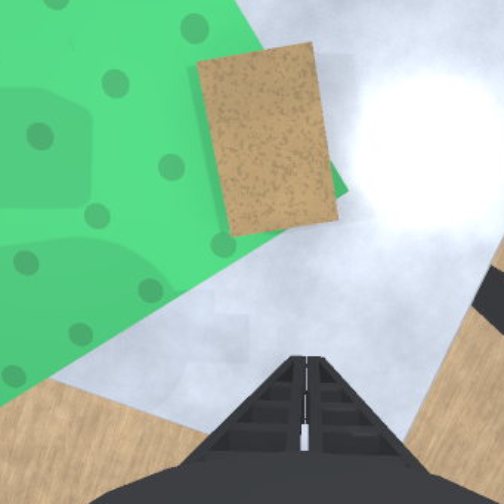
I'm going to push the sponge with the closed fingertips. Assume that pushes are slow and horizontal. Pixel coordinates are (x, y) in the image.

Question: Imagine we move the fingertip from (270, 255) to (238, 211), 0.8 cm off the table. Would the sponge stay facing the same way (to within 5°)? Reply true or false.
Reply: false
